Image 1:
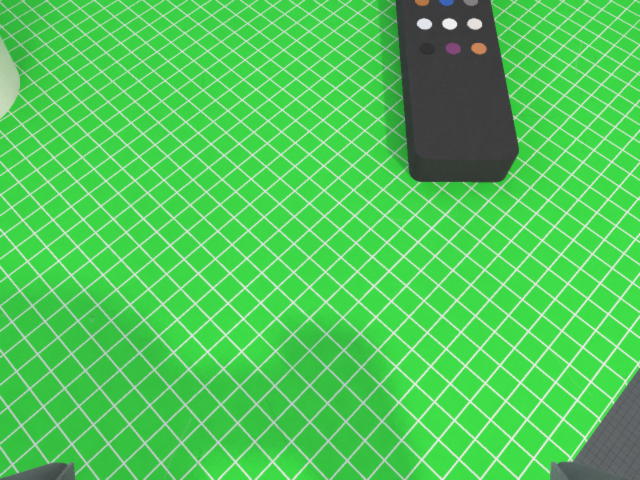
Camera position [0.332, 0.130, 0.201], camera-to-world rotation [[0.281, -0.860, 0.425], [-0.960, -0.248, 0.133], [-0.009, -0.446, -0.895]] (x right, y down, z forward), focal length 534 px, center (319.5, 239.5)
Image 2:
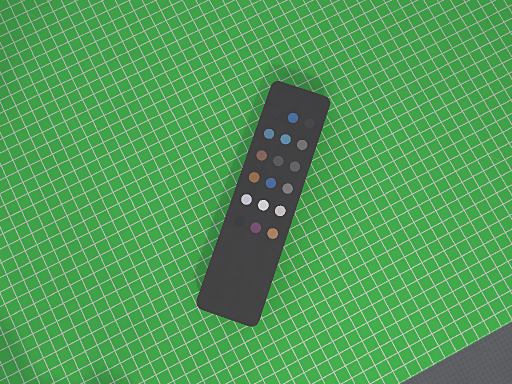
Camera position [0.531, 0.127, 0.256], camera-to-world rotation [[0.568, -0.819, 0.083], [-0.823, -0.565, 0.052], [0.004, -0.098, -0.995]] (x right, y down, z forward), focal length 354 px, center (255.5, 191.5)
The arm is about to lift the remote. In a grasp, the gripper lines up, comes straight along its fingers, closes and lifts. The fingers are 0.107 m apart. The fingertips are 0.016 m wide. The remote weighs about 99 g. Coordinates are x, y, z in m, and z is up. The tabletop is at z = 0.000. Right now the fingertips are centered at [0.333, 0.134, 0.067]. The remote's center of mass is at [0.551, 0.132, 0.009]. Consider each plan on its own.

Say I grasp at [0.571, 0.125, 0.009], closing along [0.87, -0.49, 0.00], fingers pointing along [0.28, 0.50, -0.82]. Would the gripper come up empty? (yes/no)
yes

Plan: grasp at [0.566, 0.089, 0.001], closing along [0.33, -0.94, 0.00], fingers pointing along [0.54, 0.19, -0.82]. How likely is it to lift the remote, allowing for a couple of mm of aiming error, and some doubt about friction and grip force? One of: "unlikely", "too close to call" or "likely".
unlikely

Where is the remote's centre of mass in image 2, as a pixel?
[264, 200]

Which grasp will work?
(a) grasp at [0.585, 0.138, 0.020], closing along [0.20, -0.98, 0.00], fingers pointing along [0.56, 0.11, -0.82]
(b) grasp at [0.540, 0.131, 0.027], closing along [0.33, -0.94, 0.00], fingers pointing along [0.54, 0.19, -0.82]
(a)

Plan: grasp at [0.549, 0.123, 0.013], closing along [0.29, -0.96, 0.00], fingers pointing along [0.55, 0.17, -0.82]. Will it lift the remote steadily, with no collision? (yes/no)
yes

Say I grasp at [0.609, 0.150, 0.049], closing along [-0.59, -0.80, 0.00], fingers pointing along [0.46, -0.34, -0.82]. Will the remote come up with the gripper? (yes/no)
no

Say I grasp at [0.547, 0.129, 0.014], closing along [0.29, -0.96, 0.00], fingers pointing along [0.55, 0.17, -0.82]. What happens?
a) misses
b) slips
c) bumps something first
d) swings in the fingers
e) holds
e
